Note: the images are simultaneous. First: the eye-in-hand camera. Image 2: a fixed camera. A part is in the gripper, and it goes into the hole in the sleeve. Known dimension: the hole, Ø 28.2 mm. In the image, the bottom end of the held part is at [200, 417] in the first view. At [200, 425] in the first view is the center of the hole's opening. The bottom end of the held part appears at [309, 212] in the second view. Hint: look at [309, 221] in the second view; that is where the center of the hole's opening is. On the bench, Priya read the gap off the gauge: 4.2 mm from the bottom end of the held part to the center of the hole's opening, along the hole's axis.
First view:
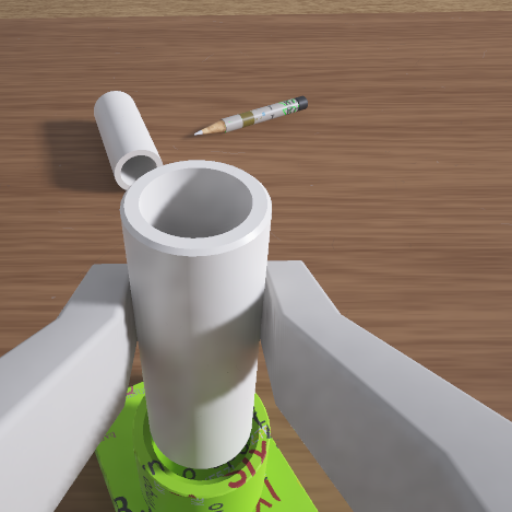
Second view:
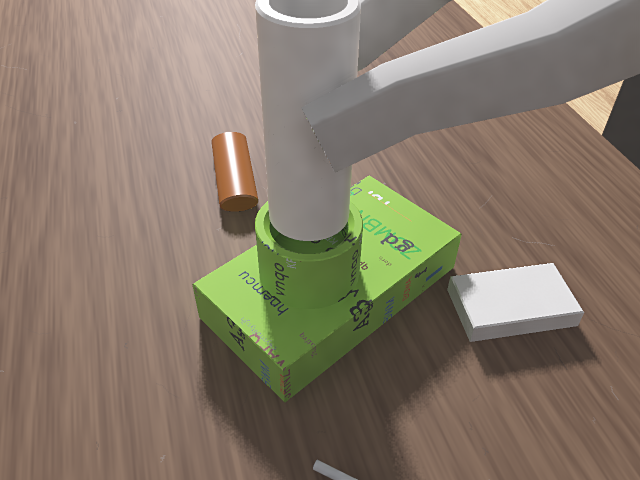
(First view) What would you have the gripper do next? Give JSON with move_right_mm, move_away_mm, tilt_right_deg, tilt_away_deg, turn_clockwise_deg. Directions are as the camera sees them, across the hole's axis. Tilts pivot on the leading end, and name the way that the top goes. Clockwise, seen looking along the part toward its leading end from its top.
{"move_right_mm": 0.1, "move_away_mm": 0.0, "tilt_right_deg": 0, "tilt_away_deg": 0, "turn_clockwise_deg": 0}
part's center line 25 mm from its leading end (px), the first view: [199, 362]
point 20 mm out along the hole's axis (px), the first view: [200, 384]
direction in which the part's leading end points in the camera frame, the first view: [0.02, 0.77, 0.64]
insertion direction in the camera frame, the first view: [0.02, 0.77, 0.63]
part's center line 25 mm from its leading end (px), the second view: [308, 154]
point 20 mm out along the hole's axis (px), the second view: [308, 177]
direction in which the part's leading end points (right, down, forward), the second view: [-0.01, 0.71, 0.70]
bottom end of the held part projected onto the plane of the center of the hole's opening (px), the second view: [309, 221]
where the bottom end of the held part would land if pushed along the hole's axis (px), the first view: [200, 425]
